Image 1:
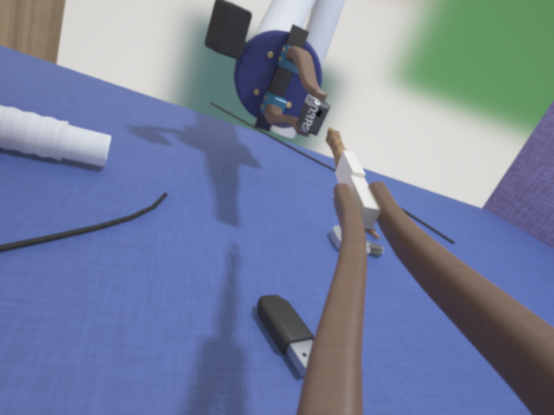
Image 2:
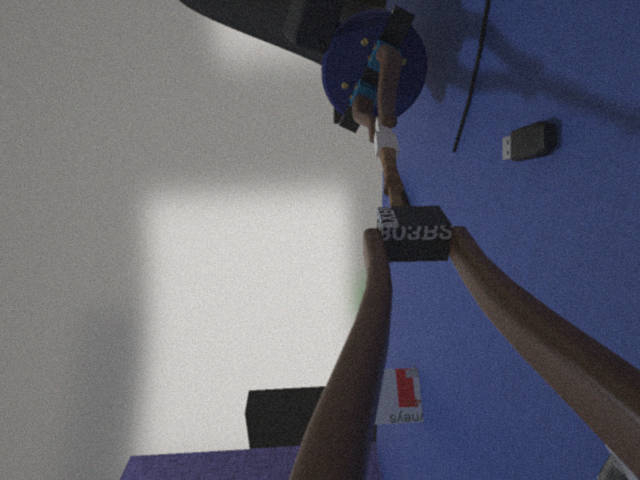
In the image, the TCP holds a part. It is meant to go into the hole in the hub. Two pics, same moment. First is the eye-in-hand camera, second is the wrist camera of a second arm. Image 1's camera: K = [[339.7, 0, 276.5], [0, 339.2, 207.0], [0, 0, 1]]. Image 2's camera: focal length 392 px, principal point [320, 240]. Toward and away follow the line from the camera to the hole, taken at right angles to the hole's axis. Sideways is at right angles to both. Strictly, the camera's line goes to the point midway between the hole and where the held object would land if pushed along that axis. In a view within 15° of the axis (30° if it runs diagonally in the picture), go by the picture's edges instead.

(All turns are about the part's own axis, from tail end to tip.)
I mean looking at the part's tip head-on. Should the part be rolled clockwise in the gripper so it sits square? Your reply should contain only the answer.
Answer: yes
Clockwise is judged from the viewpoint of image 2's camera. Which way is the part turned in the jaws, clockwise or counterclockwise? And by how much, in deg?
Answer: 17° counterclockwise
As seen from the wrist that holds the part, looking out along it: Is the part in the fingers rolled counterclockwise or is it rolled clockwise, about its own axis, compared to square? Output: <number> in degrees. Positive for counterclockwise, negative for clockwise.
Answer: -17
